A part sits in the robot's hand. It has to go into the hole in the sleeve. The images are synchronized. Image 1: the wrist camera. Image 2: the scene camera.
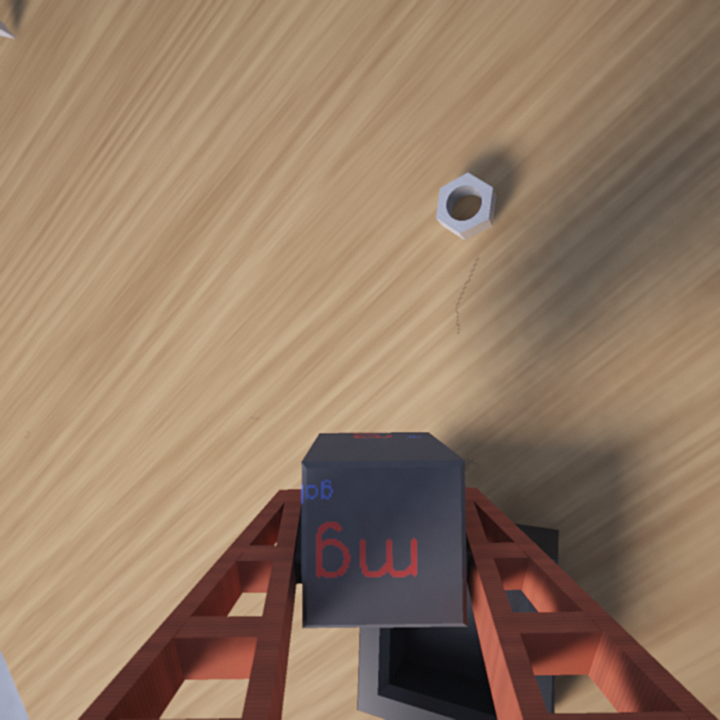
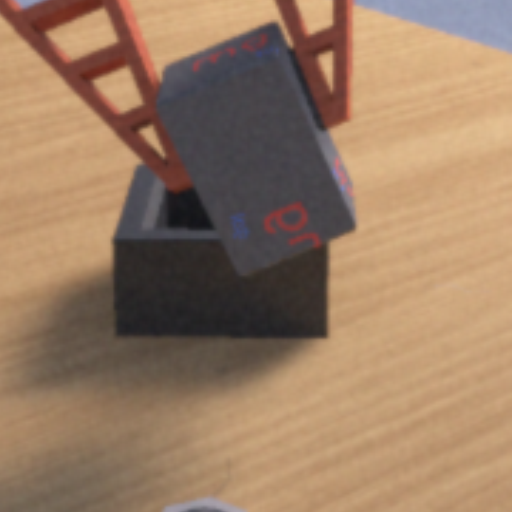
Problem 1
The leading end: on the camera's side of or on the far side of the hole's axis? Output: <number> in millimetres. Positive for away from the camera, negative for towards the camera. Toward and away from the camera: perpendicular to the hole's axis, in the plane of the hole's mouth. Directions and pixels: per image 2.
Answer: -32.7
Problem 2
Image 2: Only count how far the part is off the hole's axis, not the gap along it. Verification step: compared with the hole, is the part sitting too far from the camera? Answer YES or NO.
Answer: NO
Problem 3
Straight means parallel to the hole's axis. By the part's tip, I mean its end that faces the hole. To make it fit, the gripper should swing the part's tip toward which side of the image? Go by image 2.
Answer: Left
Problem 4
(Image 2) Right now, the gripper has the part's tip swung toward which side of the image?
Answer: Right
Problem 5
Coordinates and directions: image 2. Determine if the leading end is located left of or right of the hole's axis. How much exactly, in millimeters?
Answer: 13.6 mm right
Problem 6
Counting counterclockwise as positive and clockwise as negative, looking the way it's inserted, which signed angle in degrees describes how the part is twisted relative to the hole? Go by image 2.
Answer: 2°
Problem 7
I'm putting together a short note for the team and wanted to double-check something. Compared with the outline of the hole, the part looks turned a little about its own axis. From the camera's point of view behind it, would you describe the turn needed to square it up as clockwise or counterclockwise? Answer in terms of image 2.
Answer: Clockwise
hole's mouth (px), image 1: [448, 641]
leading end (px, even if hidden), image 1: [374, 486]
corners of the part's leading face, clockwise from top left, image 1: [323, 436], [424, 435], [425, 537], [323, 538]
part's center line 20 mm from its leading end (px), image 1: [378, 513]
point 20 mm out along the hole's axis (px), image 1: [422, 699]
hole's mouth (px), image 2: [227, 200]
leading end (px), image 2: [298, 231]
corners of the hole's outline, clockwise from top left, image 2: [165, 175], [297, 177], [293, 227], [151, 225]
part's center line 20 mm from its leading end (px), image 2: [254, 137]
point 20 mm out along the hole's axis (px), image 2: [226, 106]
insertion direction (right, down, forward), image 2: [-0.04, 0.93, 0.38]
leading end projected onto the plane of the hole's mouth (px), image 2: [298, 264]
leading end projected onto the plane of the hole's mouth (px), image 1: [385, 480]
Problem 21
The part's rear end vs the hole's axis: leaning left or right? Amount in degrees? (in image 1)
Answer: 24 degrees right
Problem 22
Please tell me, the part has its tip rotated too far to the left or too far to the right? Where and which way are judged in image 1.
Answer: Too far to the left.
